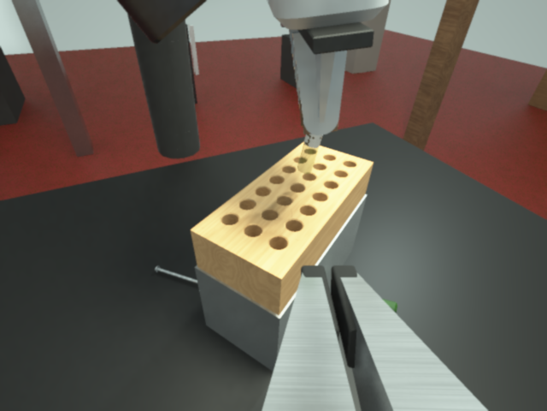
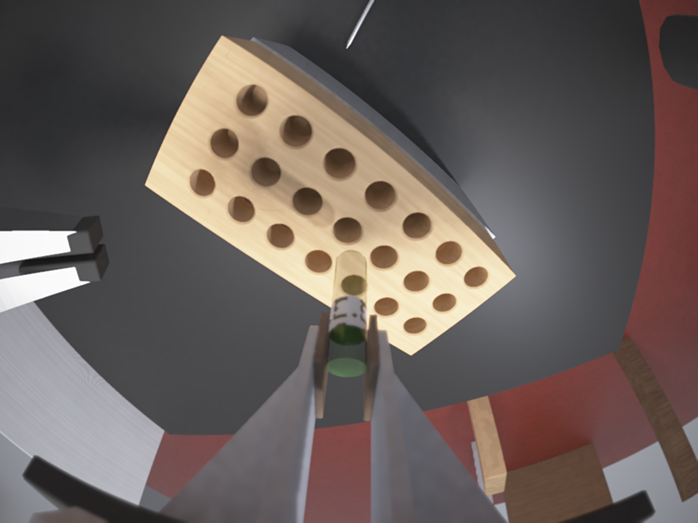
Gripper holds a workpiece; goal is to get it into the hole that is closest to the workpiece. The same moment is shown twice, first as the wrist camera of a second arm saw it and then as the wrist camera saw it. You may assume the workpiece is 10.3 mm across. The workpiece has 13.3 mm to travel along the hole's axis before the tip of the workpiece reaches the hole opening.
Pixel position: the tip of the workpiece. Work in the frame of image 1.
[304, 170]

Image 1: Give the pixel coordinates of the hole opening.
[297, 187]

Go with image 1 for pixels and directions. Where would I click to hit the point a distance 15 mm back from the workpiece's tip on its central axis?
[309, 150]

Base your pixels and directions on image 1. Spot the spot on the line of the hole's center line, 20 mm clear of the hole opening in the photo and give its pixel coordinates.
[299, 163]

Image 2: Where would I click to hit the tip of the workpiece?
[351, 260]

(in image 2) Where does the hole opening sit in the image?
[347, 231]

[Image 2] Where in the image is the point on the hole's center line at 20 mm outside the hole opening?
[344, 261]

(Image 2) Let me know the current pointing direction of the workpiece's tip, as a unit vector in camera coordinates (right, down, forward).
[0.03, -0.70, 0.72]

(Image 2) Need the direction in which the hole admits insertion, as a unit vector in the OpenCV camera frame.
[0.03, -0.57, 0.82]

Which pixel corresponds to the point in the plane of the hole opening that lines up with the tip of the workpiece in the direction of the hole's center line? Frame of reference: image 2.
[352, 240]

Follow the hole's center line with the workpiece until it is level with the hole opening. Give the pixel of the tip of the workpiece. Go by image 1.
[302, 185]

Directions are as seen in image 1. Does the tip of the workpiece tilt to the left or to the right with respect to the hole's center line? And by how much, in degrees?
9° left

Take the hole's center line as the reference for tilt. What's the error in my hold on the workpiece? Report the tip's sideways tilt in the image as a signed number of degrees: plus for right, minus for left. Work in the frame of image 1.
-9°

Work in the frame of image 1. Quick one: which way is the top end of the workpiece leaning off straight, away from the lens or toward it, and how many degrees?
Away from the lens, 2°

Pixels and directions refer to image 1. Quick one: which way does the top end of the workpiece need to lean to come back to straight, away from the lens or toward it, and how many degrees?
Toward the lens, 2°

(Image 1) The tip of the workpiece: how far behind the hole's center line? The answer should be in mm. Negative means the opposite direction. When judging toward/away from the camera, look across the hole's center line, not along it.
3

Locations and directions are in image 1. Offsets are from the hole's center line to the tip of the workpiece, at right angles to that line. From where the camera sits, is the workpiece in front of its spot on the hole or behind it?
behind
